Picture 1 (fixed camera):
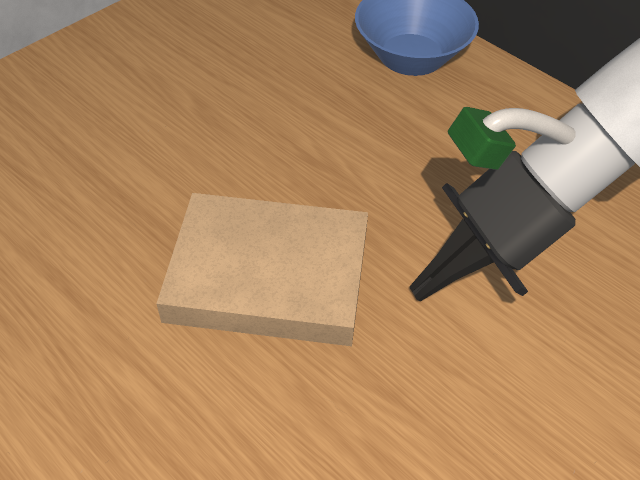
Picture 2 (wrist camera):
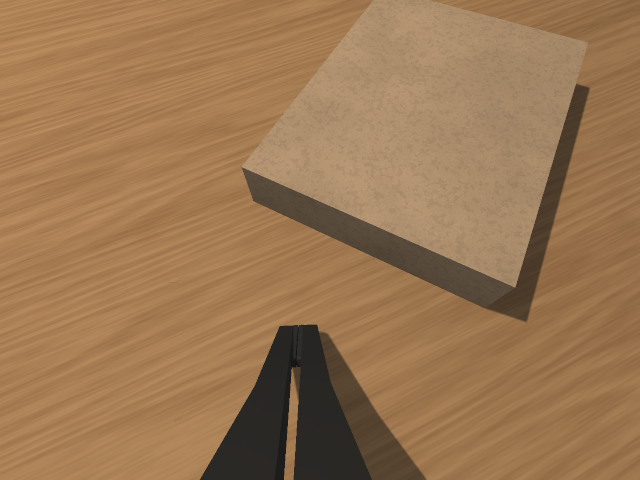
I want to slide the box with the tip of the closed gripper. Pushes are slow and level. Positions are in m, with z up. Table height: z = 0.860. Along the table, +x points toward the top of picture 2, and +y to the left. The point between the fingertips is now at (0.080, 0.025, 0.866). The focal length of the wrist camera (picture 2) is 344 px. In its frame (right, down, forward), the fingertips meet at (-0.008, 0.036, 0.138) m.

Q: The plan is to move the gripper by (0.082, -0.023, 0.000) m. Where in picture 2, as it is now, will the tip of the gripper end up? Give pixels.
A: (348, 165)

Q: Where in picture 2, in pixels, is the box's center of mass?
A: (424, 119)

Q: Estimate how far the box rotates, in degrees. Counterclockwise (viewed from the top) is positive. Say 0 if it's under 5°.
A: -10
